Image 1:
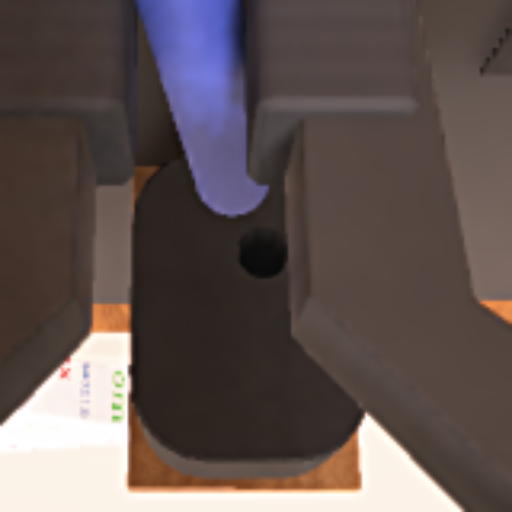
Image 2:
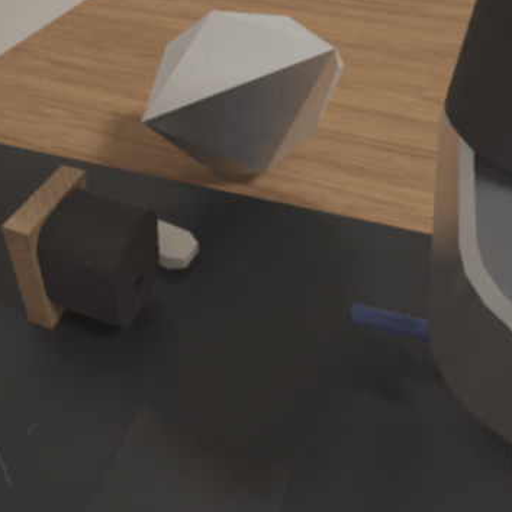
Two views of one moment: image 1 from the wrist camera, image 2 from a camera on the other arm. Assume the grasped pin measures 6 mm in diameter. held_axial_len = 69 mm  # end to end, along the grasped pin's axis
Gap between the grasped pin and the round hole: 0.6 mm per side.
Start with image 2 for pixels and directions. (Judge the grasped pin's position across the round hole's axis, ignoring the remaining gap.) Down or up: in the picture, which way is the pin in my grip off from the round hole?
up
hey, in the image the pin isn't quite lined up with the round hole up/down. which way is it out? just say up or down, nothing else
up
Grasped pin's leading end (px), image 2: [350, 312]
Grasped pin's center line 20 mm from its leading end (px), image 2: [416, 328]
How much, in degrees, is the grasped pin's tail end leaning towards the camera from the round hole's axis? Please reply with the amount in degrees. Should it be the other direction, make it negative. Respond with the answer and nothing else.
-4
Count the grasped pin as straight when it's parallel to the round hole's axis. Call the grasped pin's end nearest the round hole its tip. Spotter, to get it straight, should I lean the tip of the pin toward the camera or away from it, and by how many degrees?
Away from the camera, 4°
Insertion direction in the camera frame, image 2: [-0.93, -0.22, 0.28]
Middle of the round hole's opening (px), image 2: [138, 284]
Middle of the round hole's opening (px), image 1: [262, 252]
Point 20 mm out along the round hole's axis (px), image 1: [271, 214]
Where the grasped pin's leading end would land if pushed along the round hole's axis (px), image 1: [217, 335]
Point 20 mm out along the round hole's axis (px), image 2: [189, 300]
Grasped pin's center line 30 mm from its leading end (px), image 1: [198, 34]
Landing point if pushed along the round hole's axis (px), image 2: [144, 249]
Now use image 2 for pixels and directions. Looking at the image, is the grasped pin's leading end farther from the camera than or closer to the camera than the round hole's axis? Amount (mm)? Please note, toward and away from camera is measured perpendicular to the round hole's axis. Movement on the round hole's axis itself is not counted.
Closer, 4.9 mm
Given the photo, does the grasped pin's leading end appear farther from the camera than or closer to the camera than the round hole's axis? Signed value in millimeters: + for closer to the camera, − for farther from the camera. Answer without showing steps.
4.9
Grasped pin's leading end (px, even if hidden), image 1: [233, 182]
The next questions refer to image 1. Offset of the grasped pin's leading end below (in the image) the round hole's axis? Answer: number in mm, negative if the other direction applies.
11.2
